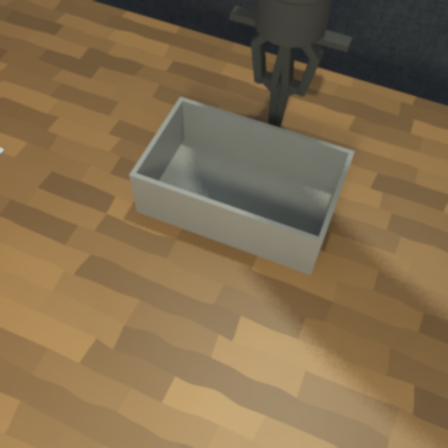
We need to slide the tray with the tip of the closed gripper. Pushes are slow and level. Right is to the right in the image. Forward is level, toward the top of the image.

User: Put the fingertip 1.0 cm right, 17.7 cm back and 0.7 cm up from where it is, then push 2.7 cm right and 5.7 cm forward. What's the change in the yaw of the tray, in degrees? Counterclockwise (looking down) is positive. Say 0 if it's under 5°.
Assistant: 23
